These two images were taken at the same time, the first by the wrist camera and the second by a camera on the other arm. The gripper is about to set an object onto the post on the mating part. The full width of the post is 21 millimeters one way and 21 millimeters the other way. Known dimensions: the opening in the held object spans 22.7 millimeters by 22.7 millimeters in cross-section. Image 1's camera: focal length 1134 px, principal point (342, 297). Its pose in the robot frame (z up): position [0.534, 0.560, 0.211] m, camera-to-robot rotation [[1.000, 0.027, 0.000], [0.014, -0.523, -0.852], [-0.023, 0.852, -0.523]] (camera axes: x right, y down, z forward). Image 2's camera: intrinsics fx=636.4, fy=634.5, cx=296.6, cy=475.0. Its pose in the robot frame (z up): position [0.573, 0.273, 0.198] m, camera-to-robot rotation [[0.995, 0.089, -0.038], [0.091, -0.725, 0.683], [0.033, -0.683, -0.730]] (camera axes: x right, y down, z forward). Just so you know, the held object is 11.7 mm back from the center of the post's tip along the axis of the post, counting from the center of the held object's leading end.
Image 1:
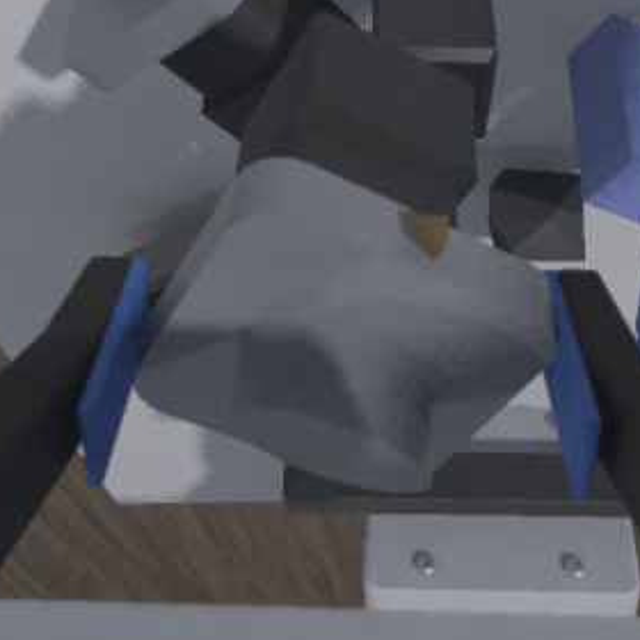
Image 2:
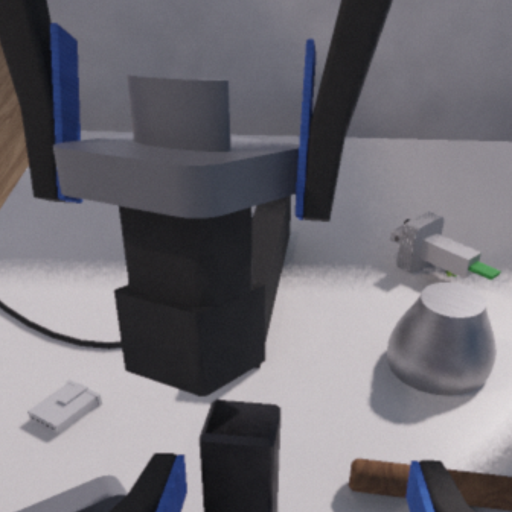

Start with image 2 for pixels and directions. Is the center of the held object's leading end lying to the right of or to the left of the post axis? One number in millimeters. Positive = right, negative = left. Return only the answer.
-12
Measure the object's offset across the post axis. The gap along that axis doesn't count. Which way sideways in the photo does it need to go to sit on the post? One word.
right
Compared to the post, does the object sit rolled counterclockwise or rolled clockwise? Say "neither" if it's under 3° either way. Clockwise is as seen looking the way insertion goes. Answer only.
clockwise
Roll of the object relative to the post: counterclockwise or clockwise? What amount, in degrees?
clockwise, 27°
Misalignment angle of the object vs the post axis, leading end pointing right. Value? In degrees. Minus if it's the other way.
1
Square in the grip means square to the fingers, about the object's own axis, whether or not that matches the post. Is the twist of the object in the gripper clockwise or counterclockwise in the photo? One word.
clockwise
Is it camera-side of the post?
No.
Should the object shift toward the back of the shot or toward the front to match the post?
Toward the front
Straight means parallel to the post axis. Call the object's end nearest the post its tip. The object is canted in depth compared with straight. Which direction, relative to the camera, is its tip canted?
Toward the camera
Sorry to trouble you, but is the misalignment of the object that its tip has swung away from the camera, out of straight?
No
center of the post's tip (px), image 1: (433, 101)
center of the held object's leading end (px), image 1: (355, 112)
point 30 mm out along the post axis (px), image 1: (438, 224)
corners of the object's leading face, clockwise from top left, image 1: (318, 5), (478, 86), (387, 203), (238, 136)
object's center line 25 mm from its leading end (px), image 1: (348, 212)
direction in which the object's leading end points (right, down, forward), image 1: [0.05, -0.72, 0.69]
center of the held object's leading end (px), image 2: (196, 365)
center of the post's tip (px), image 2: (241, 418)
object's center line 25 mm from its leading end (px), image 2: (190, 276)
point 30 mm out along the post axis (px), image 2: (240, 320)
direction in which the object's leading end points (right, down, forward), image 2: [-0.02, 0.82, 0.57]
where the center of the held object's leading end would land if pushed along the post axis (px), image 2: (198, 400)
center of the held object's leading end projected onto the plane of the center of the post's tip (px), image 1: (356, 66)
